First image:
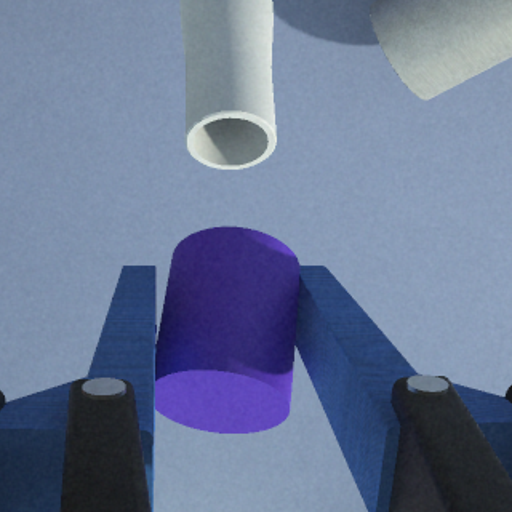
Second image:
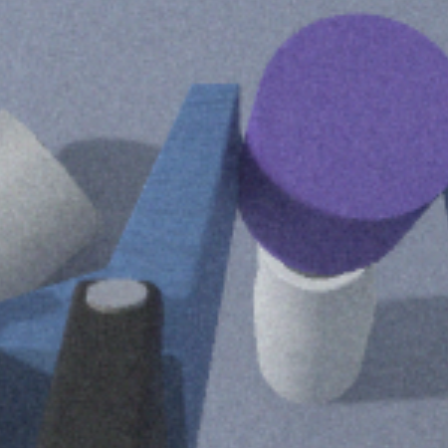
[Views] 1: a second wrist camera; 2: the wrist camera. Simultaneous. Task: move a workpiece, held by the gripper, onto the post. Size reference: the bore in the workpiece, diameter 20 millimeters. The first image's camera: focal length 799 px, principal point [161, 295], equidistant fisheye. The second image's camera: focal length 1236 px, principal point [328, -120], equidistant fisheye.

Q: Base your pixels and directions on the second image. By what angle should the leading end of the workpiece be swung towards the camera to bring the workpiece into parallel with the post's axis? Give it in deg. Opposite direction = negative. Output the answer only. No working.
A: 4
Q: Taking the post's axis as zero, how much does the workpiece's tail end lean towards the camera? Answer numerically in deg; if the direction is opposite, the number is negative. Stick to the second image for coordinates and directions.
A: 4
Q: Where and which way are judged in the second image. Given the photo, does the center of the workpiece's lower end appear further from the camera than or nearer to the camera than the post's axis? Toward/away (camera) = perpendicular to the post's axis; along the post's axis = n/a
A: Nearer
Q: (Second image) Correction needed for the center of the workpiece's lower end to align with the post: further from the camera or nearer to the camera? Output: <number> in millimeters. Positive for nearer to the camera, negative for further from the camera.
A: -5
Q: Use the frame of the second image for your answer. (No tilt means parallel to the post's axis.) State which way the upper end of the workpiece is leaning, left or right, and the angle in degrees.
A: Right, 7 degrees
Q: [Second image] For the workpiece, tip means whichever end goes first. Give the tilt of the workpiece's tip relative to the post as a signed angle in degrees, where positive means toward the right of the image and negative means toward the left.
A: -7°
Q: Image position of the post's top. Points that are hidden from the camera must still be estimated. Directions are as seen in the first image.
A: [230, 142]
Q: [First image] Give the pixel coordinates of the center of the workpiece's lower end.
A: [236, 265]
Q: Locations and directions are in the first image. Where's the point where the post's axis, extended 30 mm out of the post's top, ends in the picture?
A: [233, 270]
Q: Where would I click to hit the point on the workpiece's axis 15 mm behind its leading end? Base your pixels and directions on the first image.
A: [226, 339]
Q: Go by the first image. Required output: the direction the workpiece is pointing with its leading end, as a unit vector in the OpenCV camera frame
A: [0.15, -0.83, 0.54]
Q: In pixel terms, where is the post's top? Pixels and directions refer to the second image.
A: [319, 230]
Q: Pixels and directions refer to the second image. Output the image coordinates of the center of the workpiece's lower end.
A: [326, 186]
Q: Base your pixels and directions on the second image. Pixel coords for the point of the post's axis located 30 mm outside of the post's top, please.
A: [325, 155]
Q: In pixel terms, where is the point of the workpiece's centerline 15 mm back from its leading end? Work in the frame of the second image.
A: [346, 148]
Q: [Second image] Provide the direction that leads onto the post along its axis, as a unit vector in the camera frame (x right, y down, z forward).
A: [-0.03, 0.57, 0.82]
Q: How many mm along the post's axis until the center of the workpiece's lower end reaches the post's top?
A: 32 mm
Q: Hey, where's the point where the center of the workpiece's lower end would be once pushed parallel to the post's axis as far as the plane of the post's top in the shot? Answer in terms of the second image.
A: [319, 261]
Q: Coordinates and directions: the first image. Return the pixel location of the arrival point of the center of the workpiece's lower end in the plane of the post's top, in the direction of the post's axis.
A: [232, 127]
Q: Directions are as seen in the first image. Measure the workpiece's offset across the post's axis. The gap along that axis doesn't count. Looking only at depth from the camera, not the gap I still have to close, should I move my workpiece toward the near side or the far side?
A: Toward the far side.
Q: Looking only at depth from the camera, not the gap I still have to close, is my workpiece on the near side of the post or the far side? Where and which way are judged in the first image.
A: It's on the near side.
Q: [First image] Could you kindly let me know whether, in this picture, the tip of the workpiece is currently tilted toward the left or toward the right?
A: The tip is tilted toward the right.
